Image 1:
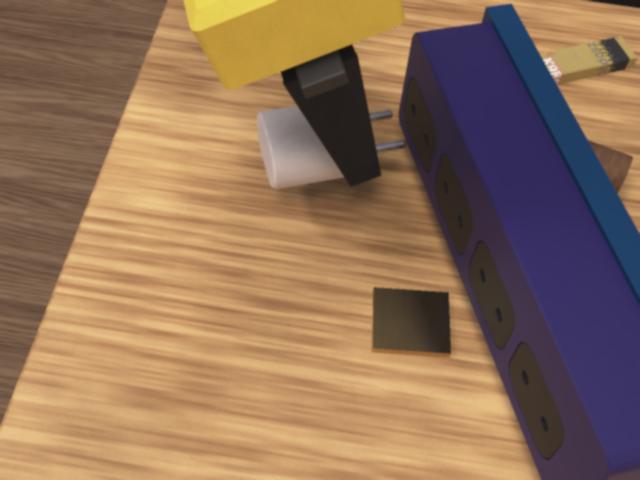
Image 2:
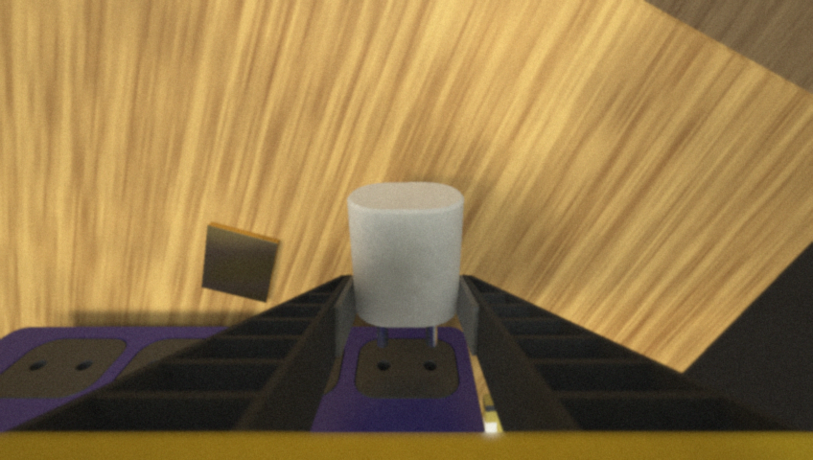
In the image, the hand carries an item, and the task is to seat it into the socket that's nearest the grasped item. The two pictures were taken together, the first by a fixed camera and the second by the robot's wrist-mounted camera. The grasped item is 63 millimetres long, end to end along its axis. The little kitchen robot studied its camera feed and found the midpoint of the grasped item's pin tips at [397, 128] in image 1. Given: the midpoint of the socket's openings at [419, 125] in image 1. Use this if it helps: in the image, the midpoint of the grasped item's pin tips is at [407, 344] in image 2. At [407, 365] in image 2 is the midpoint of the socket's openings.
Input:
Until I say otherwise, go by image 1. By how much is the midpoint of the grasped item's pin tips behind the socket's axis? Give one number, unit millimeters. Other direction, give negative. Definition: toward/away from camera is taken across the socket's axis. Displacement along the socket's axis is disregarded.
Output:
0.0
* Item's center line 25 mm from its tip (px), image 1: [346, 137]
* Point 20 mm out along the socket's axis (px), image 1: [379, 131]
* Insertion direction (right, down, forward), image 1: [0.97, -0.18, 0.17]
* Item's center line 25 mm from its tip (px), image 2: [406, 292]
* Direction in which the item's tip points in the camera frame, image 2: [0.01, 0.90, 0.44]
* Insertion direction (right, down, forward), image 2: [0.00, 0.90, 0.43]
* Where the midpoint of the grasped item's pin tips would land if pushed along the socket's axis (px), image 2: [407, 365]
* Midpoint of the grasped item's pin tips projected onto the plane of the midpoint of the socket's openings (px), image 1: [419, 125]
